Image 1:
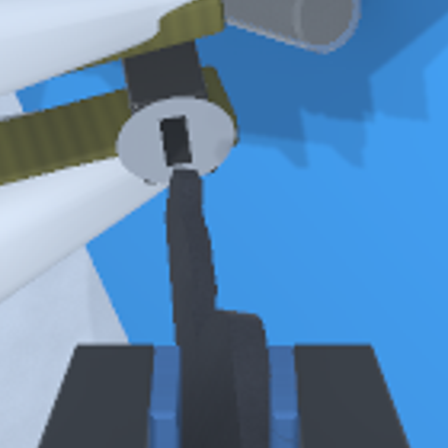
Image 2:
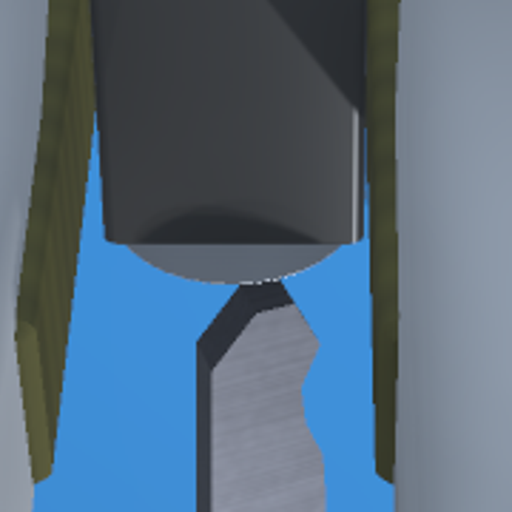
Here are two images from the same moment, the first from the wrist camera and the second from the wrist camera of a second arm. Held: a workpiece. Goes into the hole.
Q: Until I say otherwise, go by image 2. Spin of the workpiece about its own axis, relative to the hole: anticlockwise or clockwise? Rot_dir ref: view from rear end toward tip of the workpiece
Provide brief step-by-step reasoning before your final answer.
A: Across its tip, its midline runs from (248, 298) to (286, 289)
Matched to the hole, that would run from (247, 293) to (287, 294)
So it's rolled about 22° clockwise
Answer: clockwise

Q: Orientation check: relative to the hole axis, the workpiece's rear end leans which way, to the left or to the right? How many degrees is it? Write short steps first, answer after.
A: Tip at (267, 294)
10 mm back along its center line: (265, 447)
If it were straight, that would be at (269, 435)
The difference has a component of 4.2 px to the left
At about 18.67 px/mm, that's 4.2 / 18.67 = 0.2 mm
Its rear end leans asin(0.2 / 10) = 1° that way, so its tip points to the right
Answer: 1° left

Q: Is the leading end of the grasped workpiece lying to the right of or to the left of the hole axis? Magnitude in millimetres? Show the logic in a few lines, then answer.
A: Tip at (267, 294), hole at (236, 193)
Gap along the axis ≈ 6.6 mm
Pushed straight in, it lands at (265, 193)
Its miss has a component of 29.2 px to the right
Scale that way ≈ 19.94 px/mm
Offset = 29.2 / 19.94 = 1.5 mm
Answer: 1.5 mm right

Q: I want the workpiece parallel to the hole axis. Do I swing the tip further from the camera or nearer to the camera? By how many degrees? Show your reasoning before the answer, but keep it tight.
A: Tip at (267, 294)
10 mm back along its center line: (265, 447)
If it were straight, that would be at (269, 435)
The difference has a component of 12.1 px nearer to the camera
At about 14.42 px/mm, that's 12.1 / 14.42 = 0.8 mm
Its rear end leans asin(0.8 / 10) = 5° that way, so its tip points further from the camera
Answer: 5° nearer

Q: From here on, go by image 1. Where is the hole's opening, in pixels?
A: (175, 141)

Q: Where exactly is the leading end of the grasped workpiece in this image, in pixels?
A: (183, 175)

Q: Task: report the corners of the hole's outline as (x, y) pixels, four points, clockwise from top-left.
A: (158, 119), (185, 114), (192, 162), (166, 167)

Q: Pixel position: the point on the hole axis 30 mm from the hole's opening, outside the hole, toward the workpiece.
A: (221, 355)

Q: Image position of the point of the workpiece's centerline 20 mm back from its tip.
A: (197, 324)

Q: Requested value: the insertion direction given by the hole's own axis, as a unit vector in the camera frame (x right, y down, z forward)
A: [-0.16, -0.69, 0.70]

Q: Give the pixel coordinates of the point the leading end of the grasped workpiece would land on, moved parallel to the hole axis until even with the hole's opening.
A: (174, 131)

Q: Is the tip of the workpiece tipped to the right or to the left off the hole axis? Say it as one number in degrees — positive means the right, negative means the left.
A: +5

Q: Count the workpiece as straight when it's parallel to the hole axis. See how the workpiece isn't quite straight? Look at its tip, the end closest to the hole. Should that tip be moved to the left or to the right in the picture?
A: Left

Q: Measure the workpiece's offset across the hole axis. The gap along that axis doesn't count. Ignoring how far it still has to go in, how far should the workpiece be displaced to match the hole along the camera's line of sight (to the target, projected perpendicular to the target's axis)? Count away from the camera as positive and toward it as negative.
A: +1.5 mm

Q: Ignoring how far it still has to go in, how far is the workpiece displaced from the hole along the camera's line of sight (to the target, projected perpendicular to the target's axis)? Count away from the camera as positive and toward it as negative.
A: -1.5 mm
